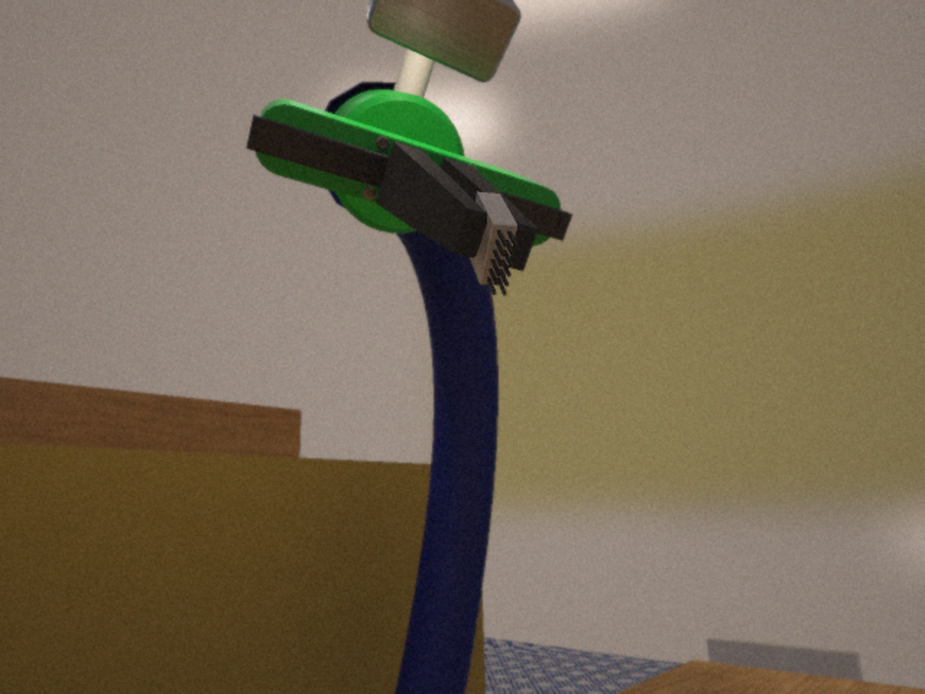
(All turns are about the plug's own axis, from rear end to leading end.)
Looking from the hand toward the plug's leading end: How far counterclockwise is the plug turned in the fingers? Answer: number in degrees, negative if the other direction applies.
-12

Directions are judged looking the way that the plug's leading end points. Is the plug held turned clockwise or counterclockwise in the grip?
clockwise
